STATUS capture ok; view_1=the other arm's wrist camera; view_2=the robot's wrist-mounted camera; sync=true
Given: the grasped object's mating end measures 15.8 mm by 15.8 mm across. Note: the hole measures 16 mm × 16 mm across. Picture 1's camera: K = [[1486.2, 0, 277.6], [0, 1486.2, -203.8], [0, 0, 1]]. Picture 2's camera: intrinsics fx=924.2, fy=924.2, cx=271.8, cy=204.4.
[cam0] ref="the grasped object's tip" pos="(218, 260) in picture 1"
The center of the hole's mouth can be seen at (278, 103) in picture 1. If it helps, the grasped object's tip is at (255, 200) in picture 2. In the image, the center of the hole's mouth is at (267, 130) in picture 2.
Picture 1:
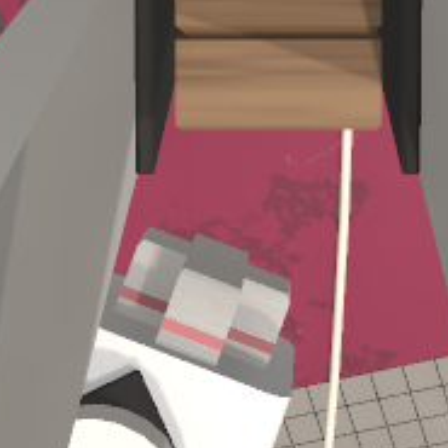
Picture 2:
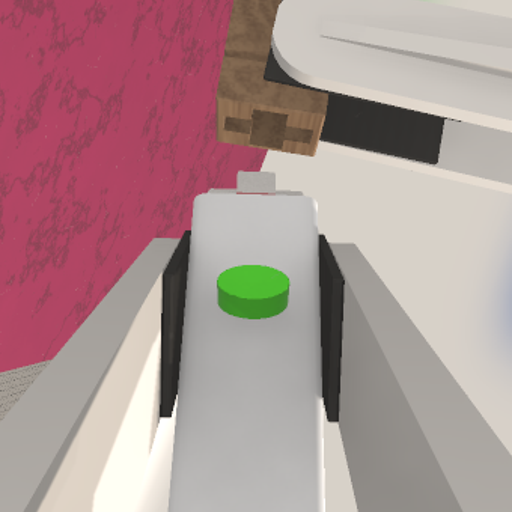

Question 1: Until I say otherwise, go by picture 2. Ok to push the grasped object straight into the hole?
Not yet. Tilt the grasped object's tail end 6° left and 20° to the far side, pivoting on its tip. Roll it 3° clockwise, as seen from its tail end. Move the grasped object 5.9 mm to the far side. Then push it straight in.

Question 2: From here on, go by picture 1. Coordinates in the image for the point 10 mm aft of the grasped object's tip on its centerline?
(182, 356)

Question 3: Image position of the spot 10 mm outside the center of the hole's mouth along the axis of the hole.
(278, 203)

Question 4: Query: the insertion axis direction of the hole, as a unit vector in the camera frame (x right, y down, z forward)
[0.00, -1.00, -0.05]

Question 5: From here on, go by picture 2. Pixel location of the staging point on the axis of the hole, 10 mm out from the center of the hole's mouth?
(259, 181)

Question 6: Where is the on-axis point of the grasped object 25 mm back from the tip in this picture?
(252, 329)

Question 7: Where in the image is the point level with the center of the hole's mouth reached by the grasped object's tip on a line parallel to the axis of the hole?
(269, 116)

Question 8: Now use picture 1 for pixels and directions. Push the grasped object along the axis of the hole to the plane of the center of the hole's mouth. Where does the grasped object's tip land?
(217, 104)
